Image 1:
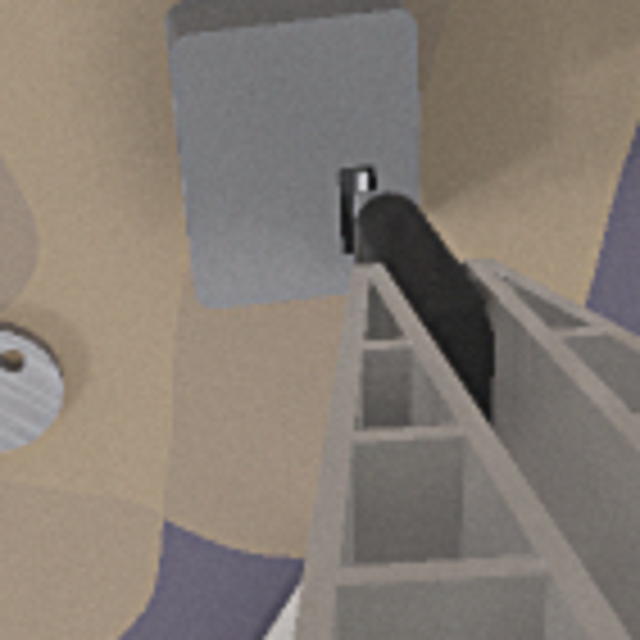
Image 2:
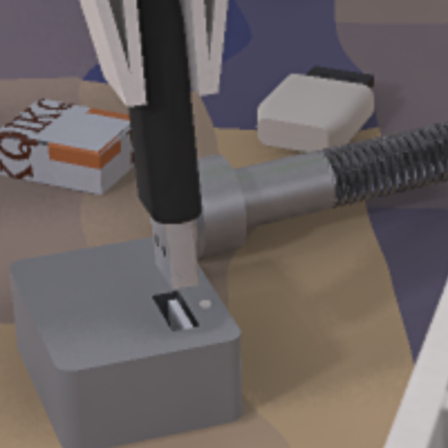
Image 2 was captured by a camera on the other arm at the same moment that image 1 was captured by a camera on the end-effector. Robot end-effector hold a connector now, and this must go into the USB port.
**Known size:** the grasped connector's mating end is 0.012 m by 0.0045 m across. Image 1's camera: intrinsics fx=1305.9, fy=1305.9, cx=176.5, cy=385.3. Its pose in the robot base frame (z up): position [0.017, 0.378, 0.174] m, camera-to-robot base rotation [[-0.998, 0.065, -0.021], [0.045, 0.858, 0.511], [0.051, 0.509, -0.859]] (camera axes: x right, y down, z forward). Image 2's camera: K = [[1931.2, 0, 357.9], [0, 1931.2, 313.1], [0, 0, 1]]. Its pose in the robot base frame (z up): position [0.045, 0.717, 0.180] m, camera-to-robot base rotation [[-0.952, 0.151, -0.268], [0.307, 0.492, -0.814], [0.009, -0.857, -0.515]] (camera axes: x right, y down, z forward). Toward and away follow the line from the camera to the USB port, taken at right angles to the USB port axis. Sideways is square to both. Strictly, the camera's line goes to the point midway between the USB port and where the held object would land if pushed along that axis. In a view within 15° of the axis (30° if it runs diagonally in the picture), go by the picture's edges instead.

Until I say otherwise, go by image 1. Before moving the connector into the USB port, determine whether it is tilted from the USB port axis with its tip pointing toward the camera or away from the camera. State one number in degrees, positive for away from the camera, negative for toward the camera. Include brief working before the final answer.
If it were straight, the connector would be seen about 27° from end-on
It's seen about 19° from end-on
Its tail end leans 27 - 19 = 8° toward the camera, so its tip points away from the camera
So: 8

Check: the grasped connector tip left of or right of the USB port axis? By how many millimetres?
0.2 mm right
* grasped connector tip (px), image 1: [371, 235]
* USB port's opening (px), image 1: [358, 210]
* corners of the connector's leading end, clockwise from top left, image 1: [353, 191], [389, 188], [388, 279], [354, 281]
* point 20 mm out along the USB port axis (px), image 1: [387, 276]
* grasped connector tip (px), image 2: [177, 275]
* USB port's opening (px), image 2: [175, 310]
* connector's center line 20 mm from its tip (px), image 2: [165, 159]
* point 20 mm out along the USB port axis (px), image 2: [170, 203]
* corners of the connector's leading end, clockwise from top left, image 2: [155, 265], [182, 260], [199, 286], [172, 291]
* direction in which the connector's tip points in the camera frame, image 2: [0.06, 0.91, 0.40]
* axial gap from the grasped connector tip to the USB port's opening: 6.9 mm
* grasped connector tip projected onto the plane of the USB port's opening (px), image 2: [179, 312]
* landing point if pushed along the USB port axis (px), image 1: [362, 214]
